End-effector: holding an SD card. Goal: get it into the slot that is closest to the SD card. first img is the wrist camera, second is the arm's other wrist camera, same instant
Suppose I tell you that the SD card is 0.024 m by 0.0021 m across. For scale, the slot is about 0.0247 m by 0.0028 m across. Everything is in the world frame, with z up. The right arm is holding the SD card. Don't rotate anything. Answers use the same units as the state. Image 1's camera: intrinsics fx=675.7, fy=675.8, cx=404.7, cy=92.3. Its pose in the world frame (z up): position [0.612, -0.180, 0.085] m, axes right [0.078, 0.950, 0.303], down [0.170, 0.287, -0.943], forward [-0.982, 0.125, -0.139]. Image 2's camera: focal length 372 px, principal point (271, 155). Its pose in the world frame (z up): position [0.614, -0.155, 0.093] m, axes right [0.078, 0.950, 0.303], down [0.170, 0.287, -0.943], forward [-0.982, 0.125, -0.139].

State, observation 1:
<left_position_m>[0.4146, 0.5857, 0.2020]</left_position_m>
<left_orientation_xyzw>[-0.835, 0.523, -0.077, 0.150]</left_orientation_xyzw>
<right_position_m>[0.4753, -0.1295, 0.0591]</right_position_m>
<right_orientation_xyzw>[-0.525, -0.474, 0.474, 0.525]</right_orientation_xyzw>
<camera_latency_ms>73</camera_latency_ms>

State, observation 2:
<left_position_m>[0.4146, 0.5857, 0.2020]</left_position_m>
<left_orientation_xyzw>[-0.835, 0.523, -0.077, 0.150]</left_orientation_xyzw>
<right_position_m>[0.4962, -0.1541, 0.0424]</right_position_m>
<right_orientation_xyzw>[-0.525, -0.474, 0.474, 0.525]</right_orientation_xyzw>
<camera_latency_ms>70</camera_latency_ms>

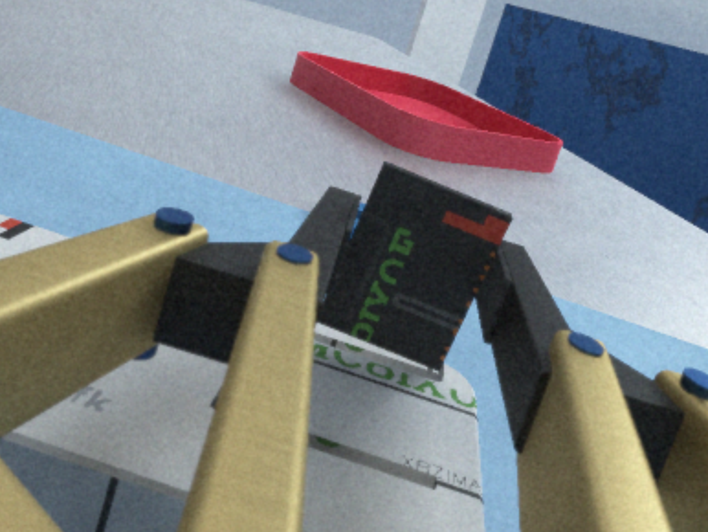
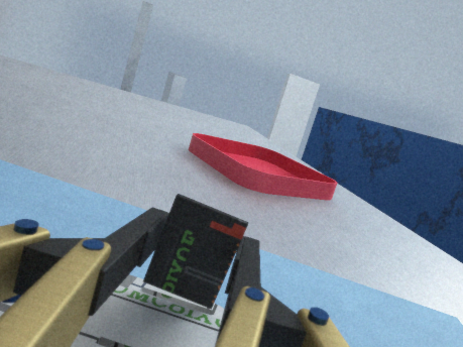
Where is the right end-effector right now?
[0.4962, -0.1541, 0.0424]
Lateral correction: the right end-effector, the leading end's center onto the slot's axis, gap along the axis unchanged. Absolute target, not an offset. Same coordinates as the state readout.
[0.4961, -0.1539, 0.0424]
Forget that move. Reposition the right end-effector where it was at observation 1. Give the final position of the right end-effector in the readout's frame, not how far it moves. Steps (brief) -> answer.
Now at [0.4962, -0.1541, 0.0424]
Move by [-0.0209, 0.0246, 0.0167]
x: 0.4962 - 0.0209 = 0.4753
y: -0.1541 + 0.0246 = -0.1295
z: 0.0424 + 0.0167 = 0.0591
So: [0.4753, -0.1295, 0.0591]
